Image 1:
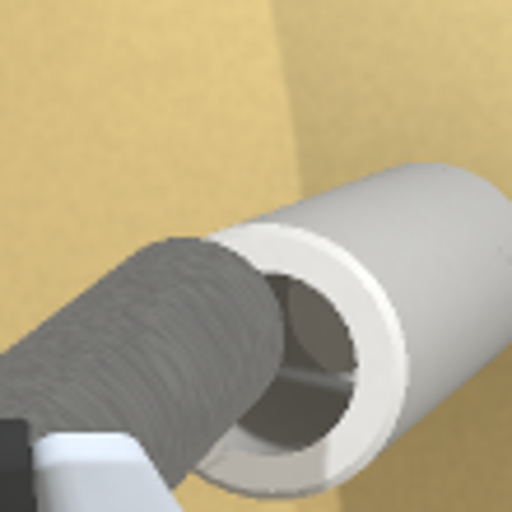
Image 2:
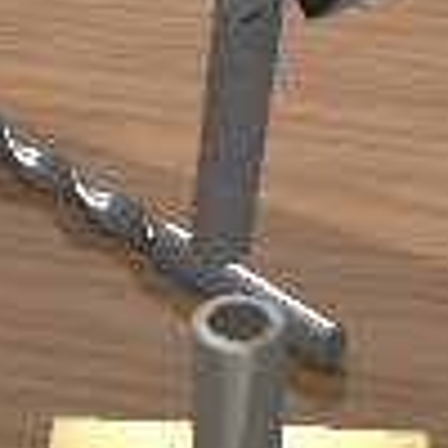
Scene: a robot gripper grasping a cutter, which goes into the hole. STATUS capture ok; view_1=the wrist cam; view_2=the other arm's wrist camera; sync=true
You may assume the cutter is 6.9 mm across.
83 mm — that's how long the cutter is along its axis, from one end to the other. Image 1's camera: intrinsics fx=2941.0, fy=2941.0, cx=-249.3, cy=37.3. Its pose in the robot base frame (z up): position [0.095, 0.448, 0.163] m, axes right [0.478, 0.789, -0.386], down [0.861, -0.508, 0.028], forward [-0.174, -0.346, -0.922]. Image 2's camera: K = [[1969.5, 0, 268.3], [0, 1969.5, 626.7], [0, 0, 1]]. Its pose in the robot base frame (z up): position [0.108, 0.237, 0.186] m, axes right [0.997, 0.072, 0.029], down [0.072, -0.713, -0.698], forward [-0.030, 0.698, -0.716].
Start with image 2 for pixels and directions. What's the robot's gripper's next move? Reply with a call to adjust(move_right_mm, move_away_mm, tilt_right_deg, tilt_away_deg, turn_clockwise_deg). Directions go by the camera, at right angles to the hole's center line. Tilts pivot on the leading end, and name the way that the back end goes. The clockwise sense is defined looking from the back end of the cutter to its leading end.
adjust(2.4, -1.0, -5, 4, 0)
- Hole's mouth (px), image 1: [264, 363]
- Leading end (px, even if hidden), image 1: [195, 325]
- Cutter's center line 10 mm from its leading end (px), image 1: [121, 392]
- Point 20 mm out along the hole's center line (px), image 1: [127, 442]
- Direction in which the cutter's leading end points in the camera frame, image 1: [0.38, -0.13, 0.91]
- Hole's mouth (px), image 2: [238, 321]
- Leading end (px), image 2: [219, 250]
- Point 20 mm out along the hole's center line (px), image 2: [242, 168]
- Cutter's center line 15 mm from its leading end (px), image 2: [233, 137]
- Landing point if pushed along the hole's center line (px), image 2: [218, 315]
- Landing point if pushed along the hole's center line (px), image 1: [250, 299]
